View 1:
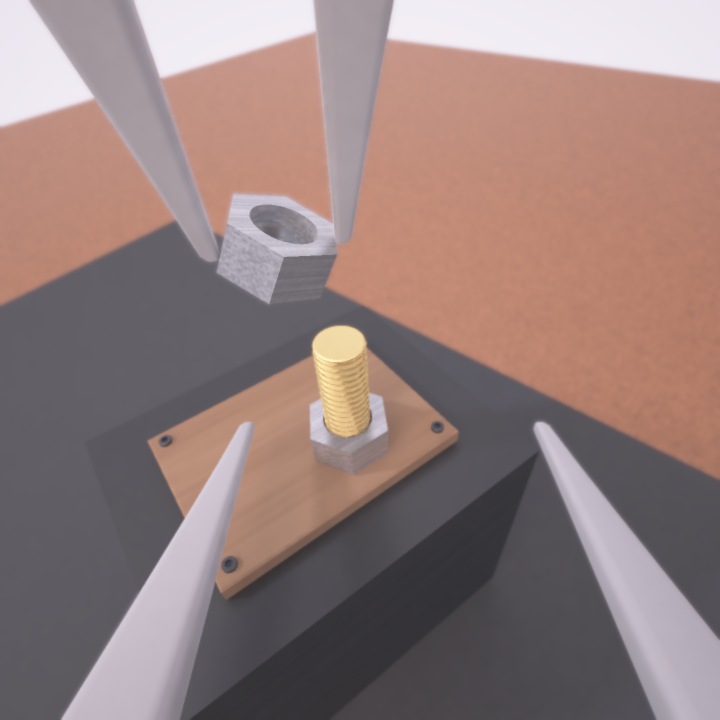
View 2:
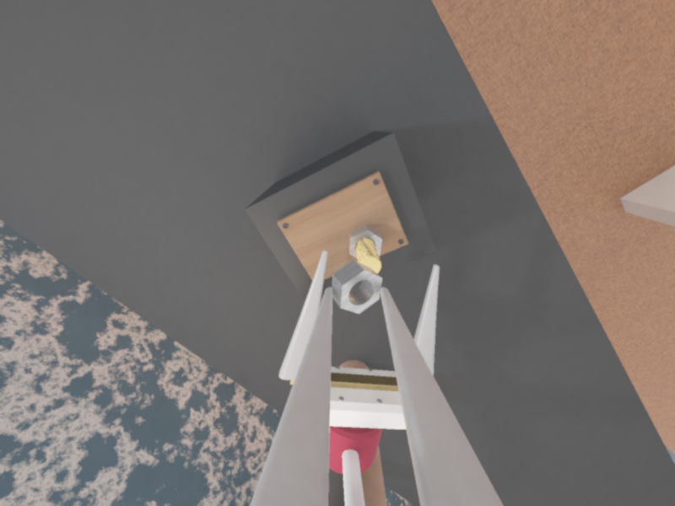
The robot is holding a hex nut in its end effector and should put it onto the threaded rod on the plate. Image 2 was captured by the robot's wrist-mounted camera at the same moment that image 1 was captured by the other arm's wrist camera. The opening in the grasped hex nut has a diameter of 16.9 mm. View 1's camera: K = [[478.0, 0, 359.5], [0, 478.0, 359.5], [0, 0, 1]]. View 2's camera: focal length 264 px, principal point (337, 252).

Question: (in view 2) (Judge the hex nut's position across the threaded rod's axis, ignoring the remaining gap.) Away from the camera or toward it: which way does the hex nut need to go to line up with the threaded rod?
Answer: away
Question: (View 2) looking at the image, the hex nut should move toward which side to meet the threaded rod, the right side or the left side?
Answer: the right side
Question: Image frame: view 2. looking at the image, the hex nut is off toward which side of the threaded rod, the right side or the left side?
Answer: the left side
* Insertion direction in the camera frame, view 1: [0.05, 0.71, 0.71]
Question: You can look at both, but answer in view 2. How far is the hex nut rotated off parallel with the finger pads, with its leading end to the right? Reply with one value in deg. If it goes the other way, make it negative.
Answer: -24.5
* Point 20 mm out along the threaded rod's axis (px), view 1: (332, 286)
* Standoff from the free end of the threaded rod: 25.0 mm
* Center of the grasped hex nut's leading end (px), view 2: (350, 281)
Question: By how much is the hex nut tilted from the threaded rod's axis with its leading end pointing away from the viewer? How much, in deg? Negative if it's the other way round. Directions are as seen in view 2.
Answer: -5.4
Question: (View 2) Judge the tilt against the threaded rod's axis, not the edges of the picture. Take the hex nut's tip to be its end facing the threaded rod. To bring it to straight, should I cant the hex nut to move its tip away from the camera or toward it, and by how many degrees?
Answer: Tip away from the camera, 5.4°
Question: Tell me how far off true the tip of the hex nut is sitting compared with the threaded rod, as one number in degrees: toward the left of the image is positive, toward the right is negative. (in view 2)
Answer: 23.9°
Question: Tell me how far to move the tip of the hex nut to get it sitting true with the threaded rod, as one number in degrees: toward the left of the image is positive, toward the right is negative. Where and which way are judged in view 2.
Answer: -23.9°
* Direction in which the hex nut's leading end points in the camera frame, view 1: [-0.36, 0.70, 0.62]
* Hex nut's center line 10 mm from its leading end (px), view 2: (358, 289)
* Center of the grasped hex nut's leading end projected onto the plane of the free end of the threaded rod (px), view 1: (286, 341)
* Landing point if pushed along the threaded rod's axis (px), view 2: (349, 262)
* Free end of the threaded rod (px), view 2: (370, 266)
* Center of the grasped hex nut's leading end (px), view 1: (270, 270)
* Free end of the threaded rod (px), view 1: (338, 342)
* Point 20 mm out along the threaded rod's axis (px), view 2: (373, 281)
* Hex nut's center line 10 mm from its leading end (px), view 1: (281, 236)
